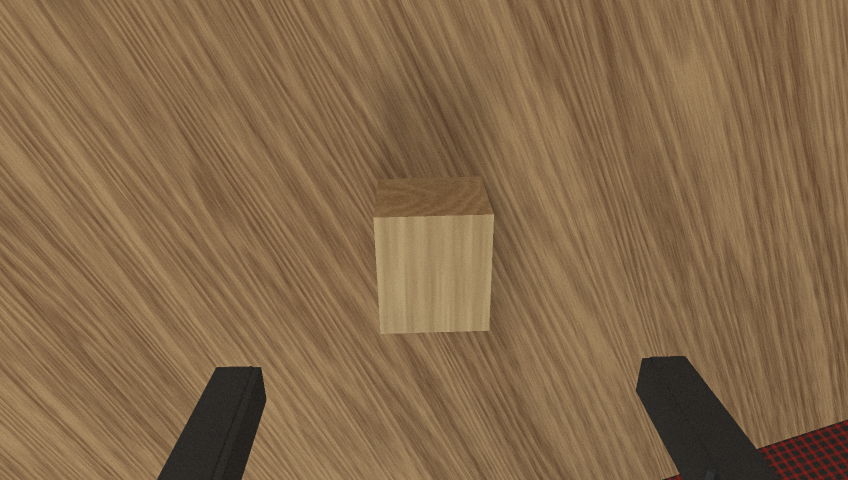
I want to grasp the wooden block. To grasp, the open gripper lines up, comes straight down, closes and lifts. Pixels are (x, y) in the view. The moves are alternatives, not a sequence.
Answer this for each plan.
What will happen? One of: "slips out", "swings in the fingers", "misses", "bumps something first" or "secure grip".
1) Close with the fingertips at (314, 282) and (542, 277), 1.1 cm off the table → secure grip
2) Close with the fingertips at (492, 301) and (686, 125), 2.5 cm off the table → bumps something first
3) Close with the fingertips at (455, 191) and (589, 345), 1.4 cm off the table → bumps something first
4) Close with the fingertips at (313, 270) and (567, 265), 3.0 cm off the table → secure grip
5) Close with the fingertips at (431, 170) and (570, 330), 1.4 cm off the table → slips out
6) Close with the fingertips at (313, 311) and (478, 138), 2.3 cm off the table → slips out
